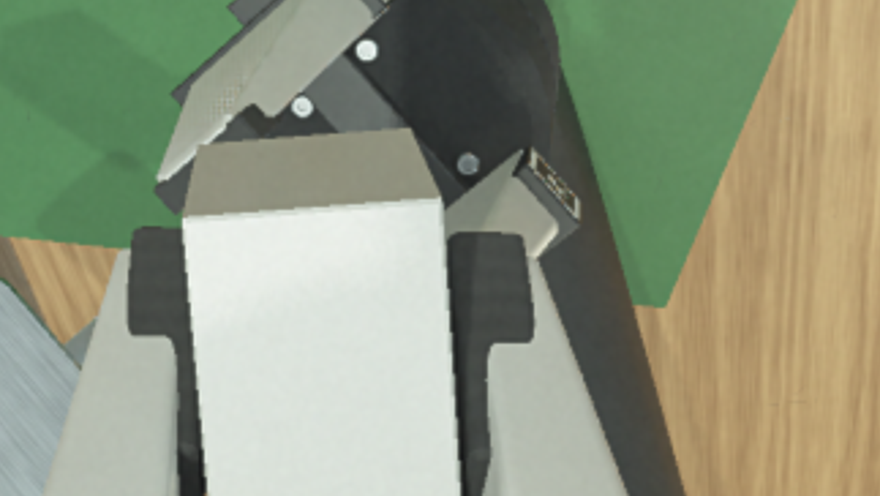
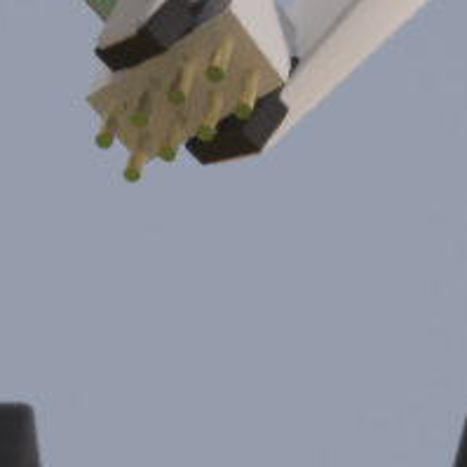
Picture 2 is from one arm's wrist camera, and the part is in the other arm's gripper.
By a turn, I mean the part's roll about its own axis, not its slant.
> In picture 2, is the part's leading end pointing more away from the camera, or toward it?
Toward
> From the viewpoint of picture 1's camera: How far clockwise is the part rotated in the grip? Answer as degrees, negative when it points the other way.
-5.5
